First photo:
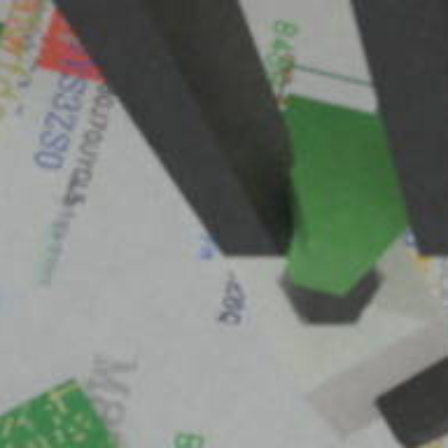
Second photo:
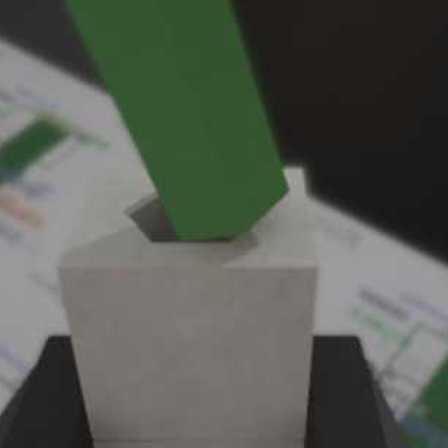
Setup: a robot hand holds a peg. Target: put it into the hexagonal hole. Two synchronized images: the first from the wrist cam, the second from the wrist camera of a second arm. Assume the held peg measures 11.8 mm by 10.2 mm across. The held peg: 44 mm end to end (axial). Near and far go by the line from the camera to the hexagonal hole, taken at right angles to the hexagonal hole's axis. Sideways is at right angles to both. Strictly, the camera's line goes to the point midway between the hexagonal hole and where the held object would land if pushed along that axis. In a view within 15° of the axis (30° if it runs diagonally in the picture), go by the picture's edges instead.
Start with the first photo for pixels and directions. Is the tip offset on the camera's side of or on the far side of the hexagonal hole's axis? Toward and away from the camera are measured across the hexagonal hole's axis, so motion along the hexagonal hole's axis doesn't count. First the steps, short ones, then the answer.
The first photo: tip at (328, 247), hexagonal hole at (330, 280)
The second photo: tip at (226, 201), hexagonal hole at (194, 211)
Let g be the gap along the axis, d the offset away from the first photo's camera, and s the offset to the right in the first photo
s ≈ 1.6 mm
In the first photo it looks 3.4 mm out along the axis: 0.35 g + 0.93 d - 0.01 s = 3.4
In the second photo it looks 0.7 mm out along the axis: 0.89 g - 0.05 d - 0.45 s = 0.7
Solving: g = 1.8 mm, d = 3.0 mm
So: far side

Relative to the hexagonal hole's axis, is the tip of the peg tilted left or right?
left

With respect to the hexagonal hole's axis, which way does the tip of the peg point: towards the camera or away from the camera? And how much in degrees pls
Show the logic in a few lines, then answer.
Tip at (328, 247)
30 mm back along its center line: (347, 212)
If it were straight, that would be at (271, 141)
The difference has a component of 90.8 px towards the camera
At about 9.8 px/mm, that's 90.8 / 9.8 = 9.3 mm
Its rear end leans asin(9.3 / 30) = 18° that way, so its tip points away from the camera
So: 18° away

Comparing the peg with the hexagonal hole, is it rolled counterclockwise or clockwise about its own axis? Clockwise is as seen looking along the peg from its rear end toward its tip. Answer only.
clockwise
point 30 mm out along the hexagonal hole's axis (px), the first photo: (274, 182)
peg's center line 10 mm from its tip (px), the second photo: (183, 96)
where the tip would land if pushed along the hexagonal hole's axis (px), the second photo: (226, 220)
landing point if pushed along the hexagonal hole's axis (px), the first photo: (331, 252)
